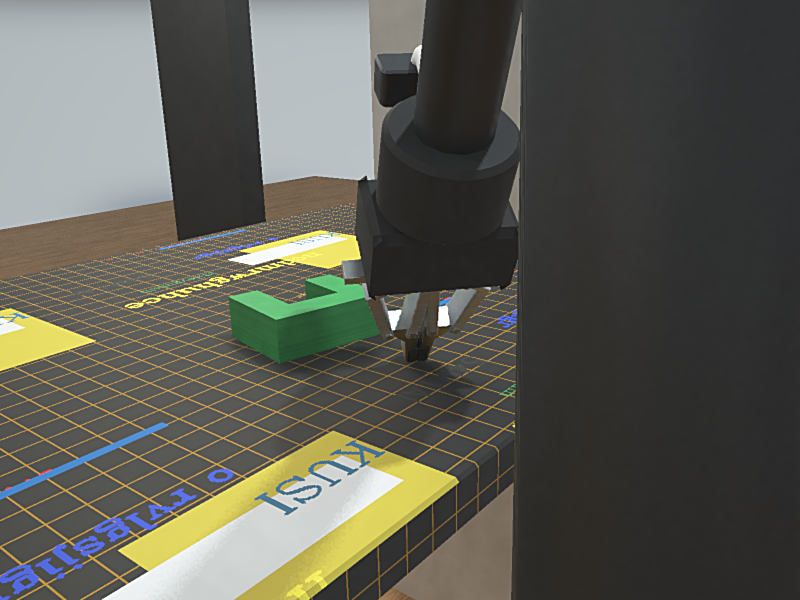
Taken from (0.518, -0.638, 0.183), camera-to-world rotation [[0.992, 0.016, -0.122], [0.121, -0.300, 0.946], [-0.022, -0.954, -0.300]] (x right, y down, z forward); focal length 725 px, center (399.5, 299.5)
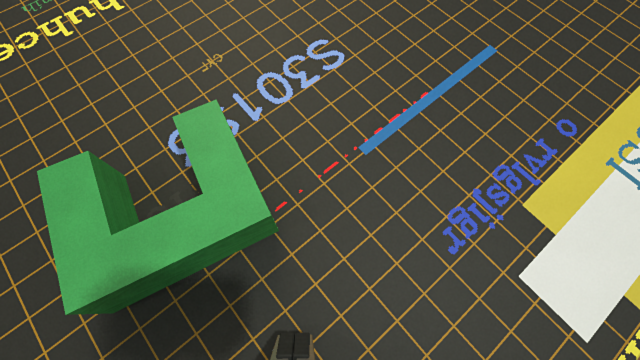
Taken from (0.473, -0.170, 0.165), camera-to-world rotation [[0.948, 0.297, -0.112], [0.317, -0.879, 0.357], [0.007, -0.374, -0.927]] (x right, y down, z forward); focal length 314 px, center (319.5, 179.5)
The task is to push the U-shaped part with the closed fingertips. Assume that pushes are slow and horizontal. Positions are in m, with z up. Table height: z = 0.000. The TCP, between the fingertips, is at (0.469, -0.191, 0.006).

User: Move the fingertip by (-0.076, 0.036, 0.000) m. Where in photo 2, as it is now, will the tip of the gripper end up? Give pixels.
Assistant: (180, 222)

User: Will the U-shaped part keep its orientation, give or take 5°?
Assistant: Yes

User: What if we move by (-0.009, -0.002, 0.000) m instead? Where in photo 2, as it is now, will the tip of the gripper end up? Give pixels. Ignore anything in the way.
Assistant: (275, 347)

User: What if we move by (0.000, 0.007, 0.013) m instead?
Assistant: (298, 336)

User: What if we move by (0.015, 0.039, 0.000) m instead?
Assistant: (351, 274)

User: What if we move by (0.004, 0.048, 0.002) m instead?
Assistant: (335, 250)

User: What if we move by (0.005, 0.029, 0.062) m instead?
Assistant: (331, 277)
